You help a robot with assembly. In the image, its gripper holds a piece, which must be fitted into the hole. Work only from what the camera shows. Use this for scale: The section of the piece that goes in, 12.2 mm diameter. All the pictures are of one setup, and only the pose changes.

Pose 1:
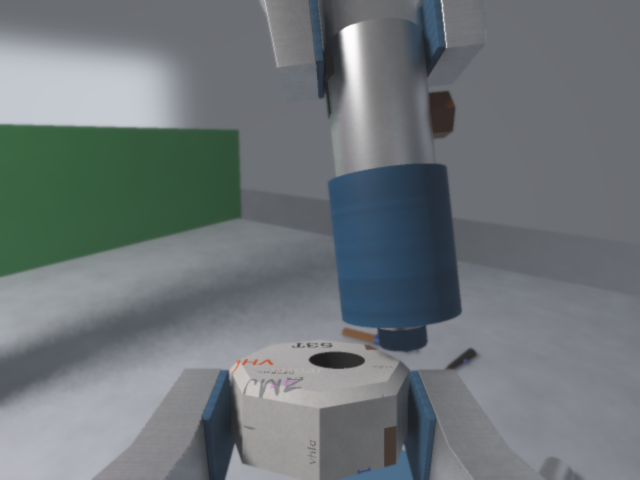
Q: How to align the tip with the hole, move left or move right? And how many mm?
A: 16.4 mm left

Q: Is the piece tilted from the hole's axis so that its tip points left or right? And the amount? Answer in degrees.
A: 6° right

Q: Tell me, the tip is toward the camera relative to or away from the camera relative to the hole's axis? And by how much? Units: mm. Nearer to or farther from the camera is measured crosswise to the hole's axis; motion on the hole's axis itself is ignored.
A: 4.8 mm away
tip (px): (403, 344)
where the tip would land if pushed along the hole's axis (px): (403, 356)

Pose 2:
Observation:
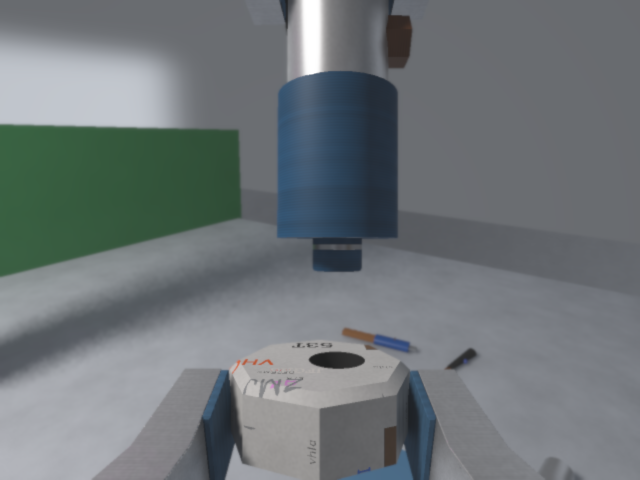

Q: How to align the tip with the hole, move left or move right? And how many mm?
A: 0.0 mm

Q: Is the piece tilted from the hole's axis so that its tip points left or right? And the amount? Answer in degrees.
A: 0°

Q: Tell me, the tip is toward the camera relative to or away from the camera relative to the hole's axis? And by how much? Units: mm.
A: 0.0 mm
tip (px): (337, 270)
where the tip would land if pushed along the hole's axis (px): (336, 359)

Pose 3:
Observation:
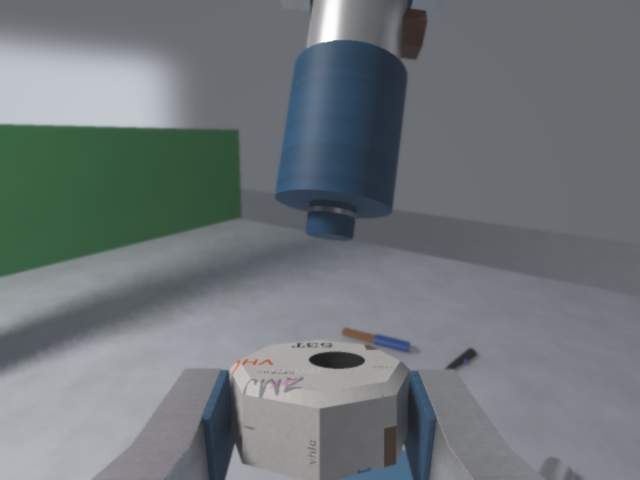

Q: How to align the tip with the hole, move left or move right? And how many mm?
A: 2.0 mm right

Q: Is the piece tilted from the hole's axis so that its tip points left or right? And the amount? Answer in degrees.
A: 7° left

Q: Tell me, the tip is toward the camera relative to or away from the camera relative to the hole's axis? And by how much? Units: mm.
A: 0.8 mm away
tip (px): (328, 236)
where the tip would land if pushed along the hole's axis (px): (328, 358)

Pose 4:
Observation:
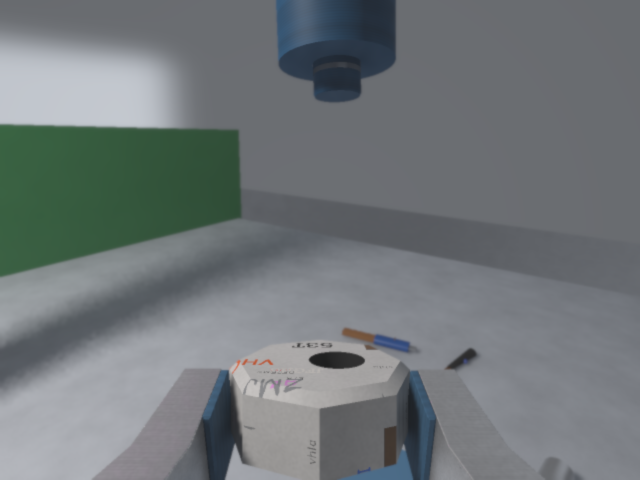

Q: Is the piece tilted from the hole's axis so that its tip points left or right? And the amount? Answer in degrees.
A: 2° right

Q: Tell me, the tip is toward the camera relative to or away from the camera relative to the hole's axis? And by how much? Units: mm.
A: 2.7 mm away
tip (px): (337, 96)
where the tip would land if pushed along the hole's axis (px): (336, 356)

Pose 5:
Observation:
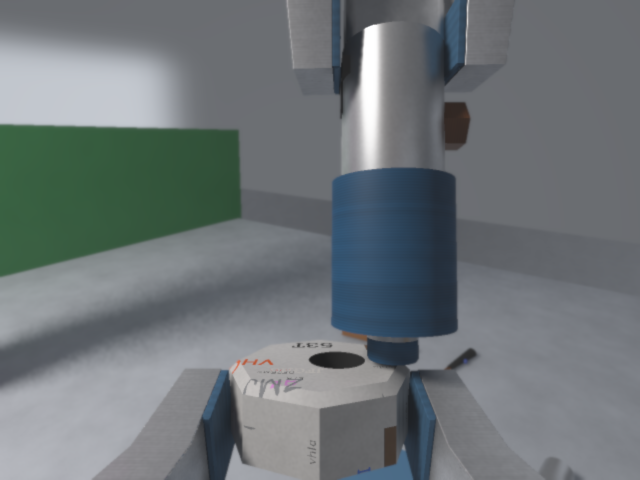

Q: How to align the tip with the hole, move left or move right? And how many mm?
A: 13.4 mm left

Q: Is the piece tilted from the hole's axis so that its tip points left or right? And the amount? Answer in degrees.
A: 0°

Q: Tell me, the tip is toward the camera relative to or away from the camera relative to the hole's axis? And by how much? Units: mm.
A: 0.9 mm toward
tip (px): (392, 358)
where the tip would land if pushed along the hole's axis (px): (392, 362)

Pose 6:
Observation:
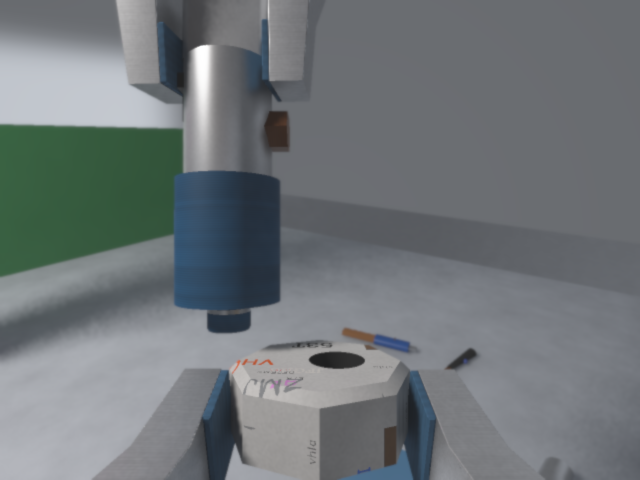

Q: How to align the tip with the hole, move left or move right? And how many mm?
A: 28.3 mm right

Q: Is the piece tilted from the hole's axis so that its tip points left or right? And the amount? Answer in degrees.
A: 0°

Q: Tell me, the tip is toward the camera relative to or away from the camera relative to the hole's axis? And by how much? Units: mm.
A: 18.5 mm away
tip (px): (229, 328)
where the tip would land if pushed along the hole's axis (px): (229, 342)

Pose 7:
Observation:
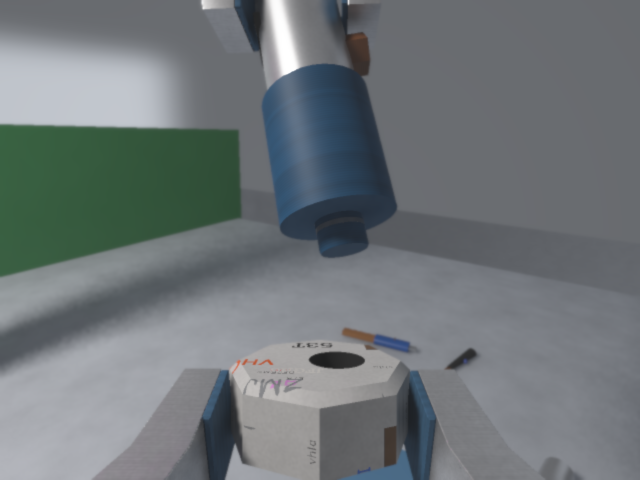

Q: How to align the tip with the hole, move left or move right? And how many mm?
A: 1.9 mm left

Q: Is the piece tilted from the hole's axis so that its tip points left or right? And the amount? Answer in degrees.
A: 11° right

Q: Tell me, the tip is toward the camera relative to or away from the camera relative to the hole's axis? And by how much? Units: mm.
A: 1.4 mm toward
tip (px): (344, 250)
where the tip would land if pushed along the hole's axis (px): (344, 361)

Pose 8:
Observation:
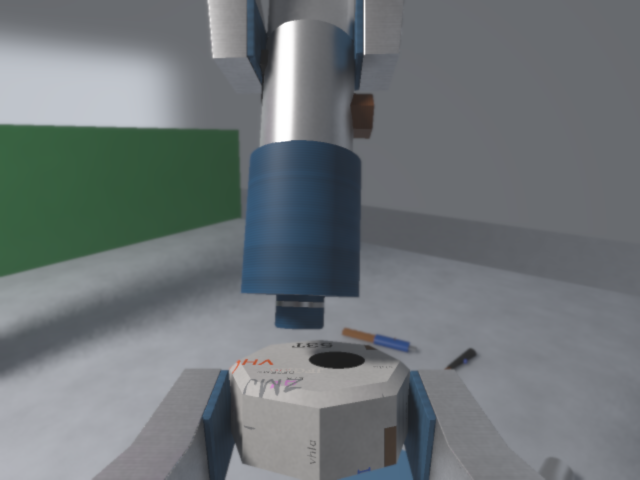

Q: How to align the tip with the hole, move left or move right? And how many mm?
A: 9.3 mm right

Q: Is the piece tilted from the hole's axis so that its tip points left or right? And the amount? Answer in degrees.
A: 2° left

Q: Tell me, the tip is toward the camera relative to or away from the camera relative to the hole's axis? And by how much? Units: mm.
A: 0.6 mm away
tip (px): (299, 327)
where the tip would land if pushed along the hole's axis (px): (299, 358)
